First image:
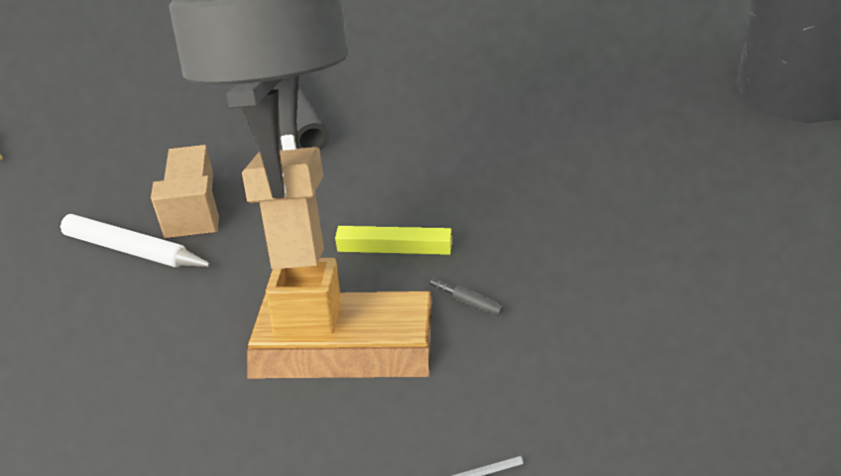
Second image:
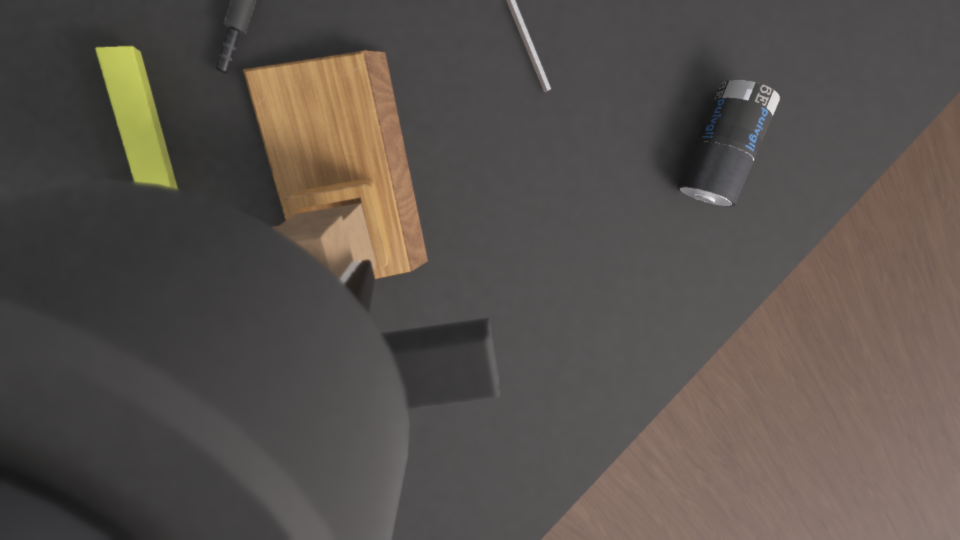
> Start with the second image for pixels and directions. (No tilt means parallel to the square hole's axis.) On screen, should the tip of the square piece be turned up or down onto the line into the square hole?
down
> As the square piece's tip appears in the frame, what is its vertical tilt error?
Tip tilted up
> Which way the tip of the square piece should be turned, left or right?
It should be turned to the left.
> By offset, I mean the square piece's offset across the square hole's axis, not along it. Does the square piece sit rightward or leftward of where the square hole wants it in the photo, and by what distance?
Rightward, 1 mm
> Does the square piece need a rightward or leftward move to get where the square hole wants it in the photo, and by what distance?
Leftward, 1 mm
